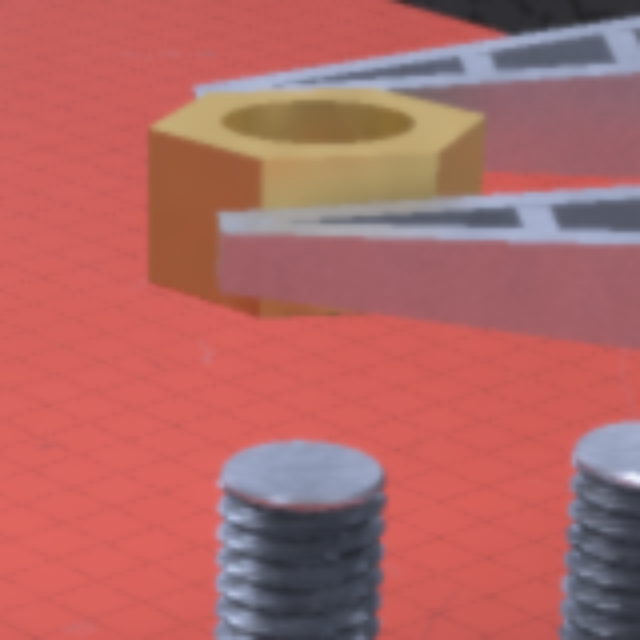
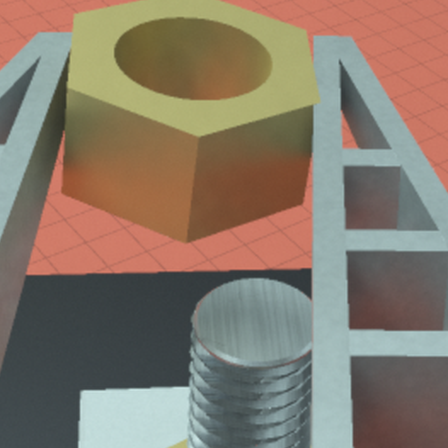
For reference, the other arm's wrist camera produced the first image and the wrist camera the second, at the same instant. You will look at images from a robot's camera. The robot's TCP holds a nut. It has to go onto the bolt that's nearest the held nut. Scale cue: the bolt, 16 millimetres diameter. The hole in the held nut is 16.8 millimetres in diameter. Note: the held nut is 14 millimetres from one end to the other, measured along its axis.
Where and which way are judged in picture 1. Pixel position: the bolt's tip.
(303, 469)

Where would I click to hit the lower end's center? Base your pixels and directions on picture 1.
(313, 276)

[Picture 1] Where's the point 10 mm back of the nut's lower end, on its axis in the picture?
(317, 163)

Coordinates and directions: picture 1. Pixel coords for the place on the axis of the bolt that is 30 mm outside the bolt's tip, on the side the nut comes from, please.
(316, 153)

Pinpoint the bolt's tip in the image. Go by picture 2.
(258, 318)

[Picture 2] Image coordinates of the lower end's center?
(182, 160)

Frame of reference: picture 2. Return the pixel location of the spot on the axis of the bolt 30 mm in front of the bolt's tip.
(273, 109)

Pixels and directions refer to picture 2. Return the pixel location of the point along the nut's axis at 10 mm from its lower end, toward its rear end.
(190, 85)

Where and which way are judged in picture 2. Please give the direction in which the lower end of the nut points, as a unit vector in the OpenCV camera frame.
[-0.15, 0.85, 0.50]

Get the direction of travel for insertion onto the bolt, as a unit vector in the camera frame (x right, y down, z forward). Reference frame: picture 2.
[-0.08, 0.86, 0.51]

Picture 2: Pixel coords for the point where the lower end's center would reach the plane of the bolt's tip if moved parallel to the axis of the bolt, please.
(177, 309)

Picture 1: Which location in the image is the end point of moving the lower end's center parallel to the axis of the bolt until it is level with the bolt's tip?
(304, 508)

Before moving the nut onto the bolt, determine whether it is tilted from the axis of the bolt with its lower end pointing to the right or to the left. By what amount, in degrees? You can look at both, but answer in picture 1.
0°

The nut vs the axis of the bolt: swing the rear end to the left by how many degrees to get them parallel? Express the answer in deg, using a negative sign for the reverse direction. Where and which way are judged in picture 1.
0

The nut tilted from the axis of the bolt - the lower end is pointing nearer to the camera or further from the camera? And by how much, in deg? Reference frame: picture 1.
4° nearer

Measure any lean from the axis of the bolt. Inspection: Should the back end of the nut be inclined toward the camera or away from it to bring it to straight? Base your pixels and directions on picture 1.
The back end should be inclined 4° toward the camera.

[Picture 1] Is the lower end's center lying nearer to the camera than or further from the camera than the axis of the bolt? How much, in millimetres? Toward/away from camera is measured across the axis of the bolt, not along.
9.7 mm nearer

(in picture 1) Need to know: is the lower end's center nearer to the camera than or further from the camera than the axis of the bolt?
nearer

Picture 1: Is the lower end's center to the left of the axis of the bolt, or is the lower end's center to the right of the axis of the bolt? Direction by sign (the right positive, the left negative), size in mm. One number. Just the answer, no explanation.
0.2

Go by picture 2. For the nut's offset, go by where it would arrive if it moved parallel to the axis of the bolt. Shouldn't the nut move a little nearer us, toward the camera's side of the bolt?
Yes
